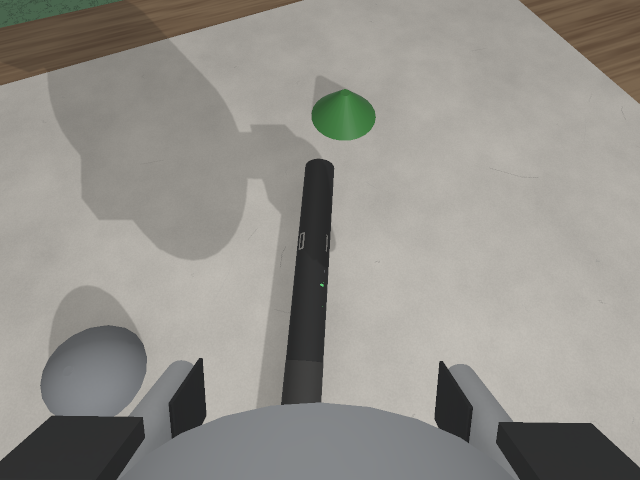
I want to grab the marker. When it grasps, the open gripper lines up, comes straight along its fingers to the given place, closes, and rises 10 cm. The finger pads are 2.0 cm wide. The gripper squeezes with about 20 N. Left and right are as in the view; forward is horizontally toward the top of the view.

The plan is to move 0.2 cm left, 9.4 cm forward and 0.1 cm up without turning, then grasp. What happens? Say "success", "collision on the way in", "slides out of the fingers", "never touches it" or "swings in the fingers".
never touches it

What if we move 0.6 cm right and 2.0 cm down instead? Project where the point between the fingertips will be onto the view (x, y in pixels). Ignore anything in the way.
(337, 387)

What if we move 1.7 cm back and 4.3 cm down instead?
(320, 431)

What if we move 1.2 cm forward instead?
(320, 346)

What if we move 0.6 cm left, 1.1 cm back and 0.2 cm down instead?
(301, 429)

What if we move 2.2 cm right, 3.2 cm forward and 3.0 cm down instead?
(372, 304)

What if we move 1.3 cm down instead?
(320, 387)
